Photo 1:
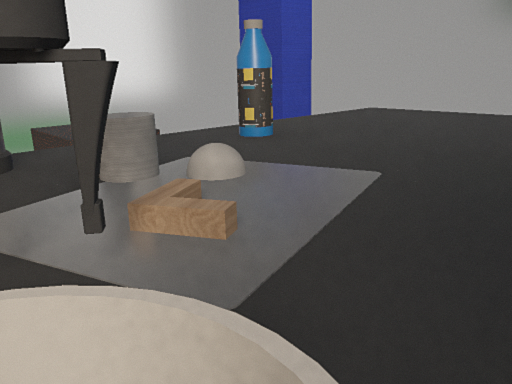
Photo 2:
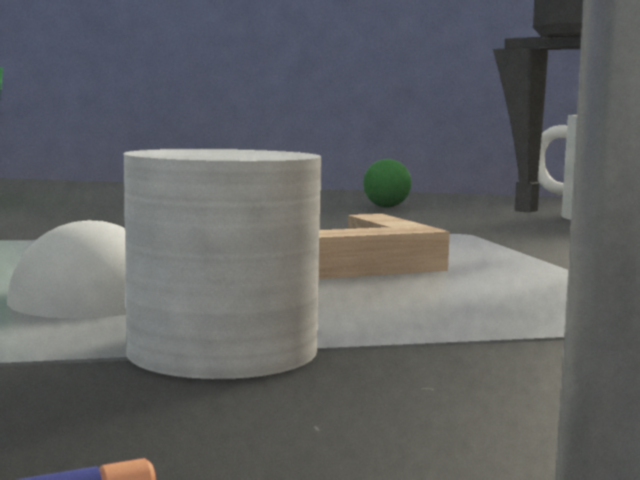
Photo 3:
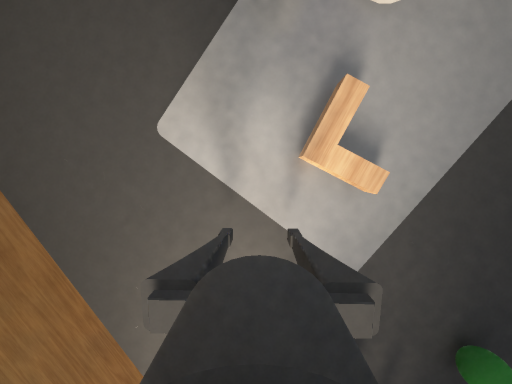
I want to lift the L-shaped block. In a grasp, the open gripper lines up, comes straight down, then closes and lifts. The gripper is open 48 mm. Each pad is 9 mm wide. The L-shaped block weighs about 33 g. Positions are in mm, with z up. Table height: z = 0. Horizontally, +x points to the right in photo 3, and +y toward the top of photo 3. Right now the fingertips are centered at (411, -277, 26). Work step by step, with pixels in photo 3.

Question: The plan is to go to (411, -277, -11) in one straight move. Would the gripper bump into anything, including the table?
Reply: Path of the gripper's tip: (260, 234) to (260, 222)
Height above the table: 26 mm to -11 mm
After 26 mm, a finger hits the table at (284, 220).
Answer: Yes
